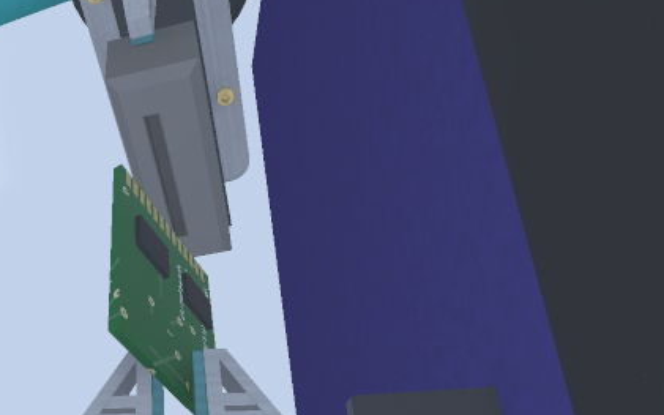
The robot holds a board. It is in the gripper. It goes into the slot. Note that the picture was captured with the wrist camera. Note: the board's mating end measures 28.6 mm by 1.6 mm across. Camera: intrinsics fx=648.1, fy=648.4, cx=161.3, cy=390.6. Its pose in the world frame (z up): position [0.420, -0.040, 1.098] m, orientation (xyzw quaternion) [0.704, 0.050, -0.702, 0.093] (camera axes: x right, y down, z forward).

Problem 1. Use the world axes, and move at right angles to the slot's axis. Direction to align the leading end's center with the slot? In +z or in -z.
-z
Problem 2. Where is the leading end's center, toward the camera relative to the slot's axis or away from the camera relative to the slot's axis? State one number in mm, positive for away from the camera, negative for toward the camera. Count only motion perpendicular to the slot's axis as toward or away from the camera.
-7.2
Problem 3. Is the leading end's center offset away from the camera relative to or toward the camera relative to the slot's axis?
toward
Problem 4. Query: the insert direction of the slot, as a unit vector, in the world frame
[-0.76, 0.65, -0.02]
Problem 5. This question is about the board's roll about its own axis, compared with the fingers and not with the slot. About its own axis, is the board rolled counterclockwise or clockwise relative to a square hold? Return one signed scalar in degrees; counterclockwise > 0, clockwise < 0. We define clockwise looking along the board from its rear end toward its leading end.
+32
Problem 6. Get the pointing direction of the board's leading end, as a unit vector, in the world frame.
[-0.77, 0.63, -0.02]
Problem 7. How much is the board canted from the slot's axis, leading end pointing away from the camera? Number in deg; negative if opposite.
+1
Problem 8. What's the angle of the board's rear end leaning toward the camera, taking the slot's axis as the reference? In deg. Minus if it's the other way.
+1
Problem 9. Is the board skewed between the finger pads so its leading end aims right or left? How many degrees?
0 degrees
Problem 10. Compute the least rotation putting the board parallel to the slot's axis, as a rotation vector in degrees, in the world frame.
[0, 0, -1]
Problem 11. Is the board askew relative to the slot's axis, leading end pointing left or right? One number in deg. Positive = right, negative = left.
0
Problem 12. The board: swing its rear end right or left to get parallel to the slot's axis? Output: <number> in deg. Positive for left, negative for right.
0
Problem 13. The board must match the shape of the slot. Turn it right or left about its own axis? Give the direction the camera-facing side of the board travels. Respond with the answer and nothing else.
right
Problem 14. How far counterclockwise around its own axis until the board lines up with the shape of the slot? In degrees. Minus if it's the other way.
-20
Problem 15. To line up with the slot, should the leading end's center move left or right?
right
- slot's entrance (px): (167, 182)
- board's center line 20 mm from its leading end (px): (168, 303)
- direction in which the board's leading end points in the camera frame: [-0.03, -0.78, 0.63]
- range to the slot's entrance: 14.2 cm
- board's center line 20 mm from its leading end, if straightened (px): (167, 305)
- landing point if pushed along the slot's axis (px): (161, 151)
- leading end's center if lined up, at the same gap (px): (171, 257)
